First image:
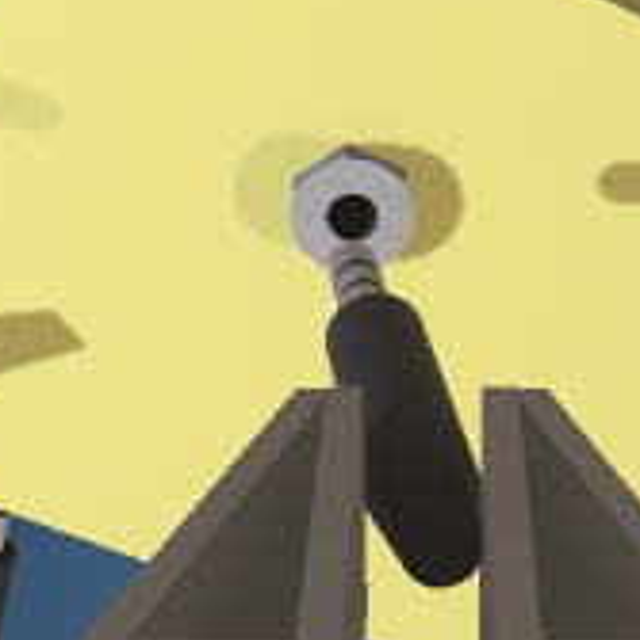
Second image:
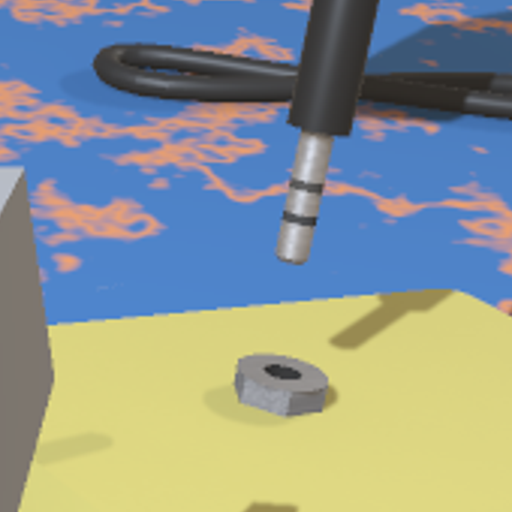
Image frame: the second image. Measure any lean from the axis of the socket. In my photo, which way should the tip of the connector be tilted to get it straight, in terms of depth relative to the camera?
Away from the camera
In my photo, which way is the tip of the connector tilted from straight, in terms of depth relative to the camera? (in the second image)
Toward the camera
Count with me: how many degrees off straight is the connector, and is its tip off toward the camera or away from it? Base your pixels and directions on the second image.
7 degrees, toward the camera.
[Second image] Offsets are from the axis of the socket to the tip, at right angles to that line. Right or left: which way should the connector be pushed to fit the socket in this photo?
It should be pushed to the right.
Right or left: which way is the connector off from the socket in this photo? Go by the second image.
It's off to the left.
